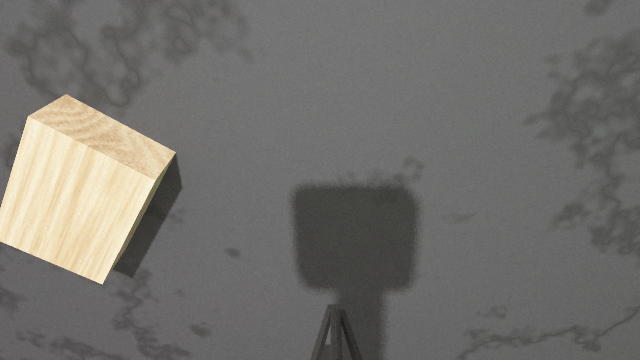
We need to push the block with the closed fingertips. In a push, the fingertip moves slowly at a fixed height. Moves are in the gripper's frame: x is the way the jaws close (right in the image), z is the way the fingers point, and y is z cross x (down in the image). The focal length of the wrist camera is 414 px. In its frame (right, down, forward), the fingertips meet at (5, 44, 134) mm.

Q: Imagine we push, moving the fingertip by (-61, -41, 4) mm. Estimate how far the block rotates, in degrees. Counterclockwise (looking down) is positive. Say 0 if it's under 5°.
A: 0
